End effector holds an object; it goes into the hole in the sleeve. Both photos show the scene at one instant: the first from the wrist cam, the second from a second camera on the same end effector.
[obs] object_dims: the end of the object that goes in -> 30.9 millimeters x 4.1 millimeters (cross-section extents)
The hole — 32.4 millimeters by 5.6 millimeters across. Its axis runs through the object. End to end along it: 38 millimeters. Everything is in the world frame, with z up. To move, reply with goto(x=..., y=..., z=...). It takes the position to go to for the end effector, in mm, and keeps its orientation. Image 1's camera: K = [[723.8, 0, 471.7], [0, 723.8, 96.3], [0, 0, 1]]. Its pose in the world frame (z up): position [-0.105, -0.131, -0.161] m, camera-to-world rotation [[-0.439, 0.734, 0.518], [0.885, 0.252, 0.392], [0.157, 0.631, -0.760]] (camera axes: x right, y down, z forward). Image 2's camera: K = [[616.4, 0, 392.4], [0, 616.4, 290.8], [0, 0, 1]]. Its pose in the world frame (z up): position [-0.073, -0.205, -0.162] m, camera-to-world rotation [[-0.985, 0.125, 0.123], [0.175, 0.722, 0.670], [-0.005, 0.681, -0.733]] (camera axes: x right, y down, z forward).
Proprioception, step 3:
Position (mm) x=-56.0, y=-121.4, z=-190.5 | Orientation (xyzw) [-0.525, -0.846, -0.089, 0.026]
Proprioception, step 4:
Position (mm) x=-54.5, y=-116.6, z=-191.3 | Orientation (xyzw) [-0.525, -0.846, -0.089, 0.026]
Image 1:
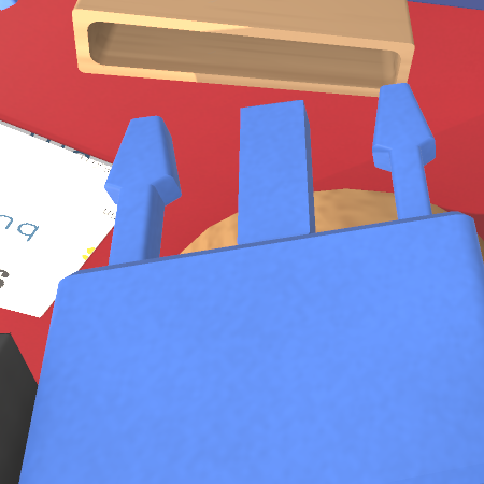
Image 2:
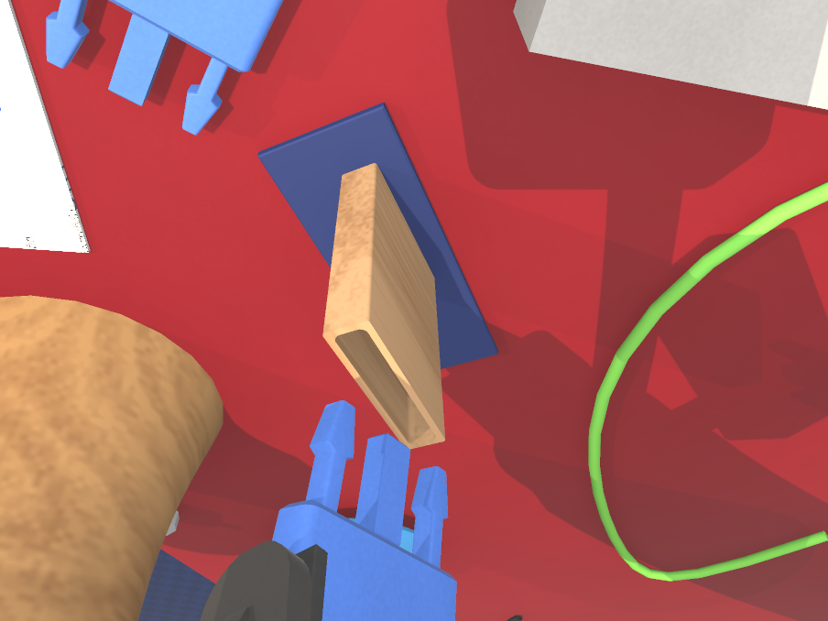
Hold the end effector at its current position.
goto(x=-54.5, y=-116.6, z=-191.3)
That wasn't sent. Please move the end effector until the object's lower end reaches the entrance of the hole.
goto(x=-55.0, y=-119.8, z=-198.9)
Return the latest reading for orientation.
[-0.525, -0.846, -0.089, 0.026]
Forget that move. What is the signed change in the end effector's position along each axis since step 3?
x=1.5, y=4.8, z=-0.8
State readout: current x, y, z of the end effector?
x=-54.5, y=-116.6, z=-191.3
